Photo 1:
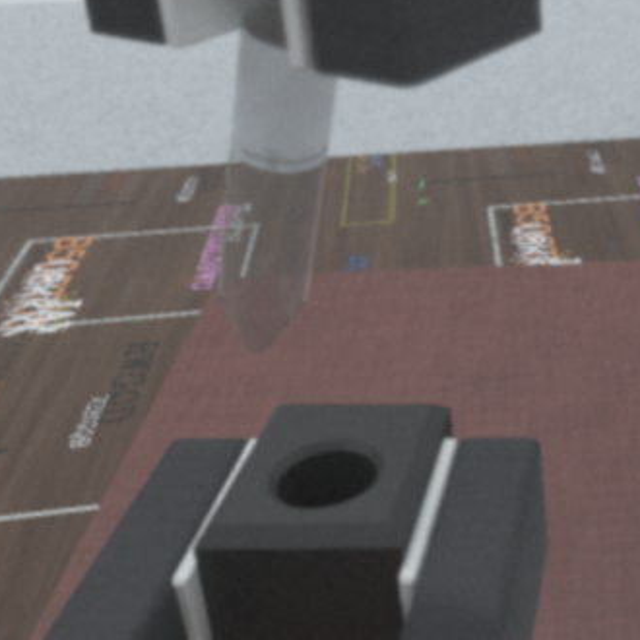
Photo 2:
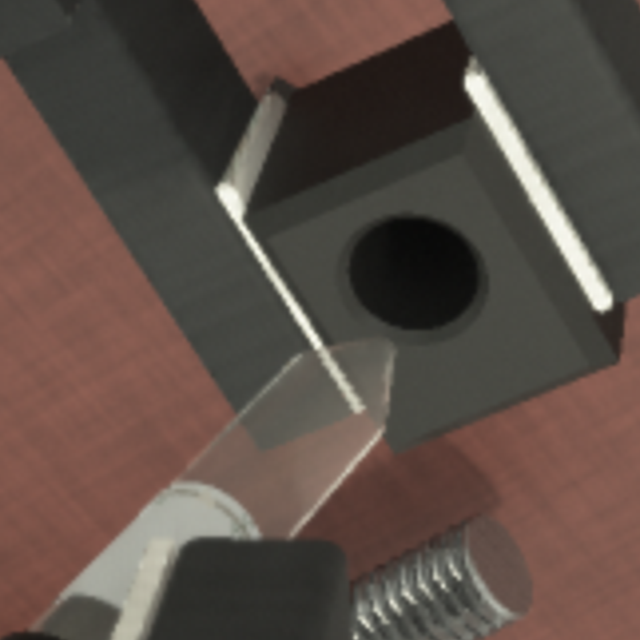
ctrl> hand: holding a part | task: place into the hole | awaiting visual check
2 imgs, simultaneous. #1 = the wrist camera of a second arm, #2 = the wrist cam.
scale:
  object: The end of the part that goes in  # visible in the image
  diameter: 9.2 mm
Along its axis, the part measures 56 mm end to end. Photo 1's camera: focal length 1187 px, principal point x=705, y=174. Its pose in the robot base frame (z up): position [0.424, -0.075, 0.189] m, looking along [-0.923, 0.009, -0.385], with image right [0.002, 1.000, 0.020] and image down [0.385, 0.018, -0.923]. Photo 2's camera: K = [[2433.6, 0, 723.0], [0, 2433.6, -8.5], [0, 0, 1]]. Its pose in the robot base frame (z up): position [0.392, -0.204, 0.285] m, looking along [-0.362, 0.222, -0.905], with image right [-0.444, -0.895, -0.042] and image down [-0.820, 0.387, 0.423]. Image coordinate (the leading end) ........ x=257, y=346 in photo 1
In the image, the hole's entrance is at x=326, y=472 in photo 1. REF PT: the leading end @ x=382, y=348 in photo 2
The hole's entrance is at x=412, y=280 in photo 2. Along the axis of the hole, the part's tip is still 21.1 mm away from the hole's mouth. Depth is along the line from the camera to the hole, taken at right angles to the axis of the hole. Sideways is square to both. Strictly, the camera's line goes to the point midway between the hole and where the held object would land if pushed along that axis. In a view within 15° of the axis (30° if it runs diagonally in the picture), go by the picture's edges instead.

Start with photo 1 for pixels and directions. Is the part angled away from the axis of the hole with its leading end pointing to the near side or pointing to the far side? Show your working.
If it were straight, the part would be seen about 61° from end-on
It's seen about 47° from end-on
Its tail end leans 61 - 47 = 14° to the near side, so its leading end points to the far side
Answer: Far side

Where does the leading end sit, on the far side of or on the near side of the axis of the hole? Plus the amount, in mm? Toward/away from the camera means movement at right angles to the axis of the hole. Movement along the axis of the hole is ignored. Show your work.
Photo 1: leading end at x=257, y=346, hole at x=326, y=472
Photo 2: leading end at x=382, y=348, hole at x=412, y=280
Let g be the gap along the axis, d the offset away from photo 1's camera, and s the offset to the right in photo 1
s ≈ -5.3 mm
In photo 1 it looks 15.2 mm out along the axis: 0.82 g + 0.57 d + 0.01 s = 15.2
In photo 2 it looks -0.9 mm across the axis (right is positive): 0.9 d - 0.43 s = -0.9
Solving: g = 21.1 mm, d = -3.5 mm
Answer: Near side, 3.5 mm

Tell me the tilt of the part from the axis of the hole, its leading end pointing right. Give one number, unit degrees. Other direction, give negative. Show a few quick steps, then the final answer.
Leading end at x=257, y=346
30 mm back along its center line: x=282, y=123
If it were straight, that would be at x=213, y=92
The difference has a component of 63.2 px right
At about 10.59 px/mm, that's 63.2 / 10.59 = 6.0 mm
Its tail end leans asin(6.0 / 30) = 12° that way, so its leading end points left
Answer: -12
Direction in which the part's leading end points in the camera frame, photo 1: [-0.28, 0.81, 0.51]
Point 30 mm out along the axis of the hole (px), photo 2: x=359, y=477
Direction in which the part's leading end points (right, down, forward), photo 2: [0.34, -0.37, 0.86]
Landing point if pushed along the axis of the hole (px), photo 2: x=417, y=219
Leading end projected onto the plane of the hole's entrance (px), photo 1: x=283, y=500
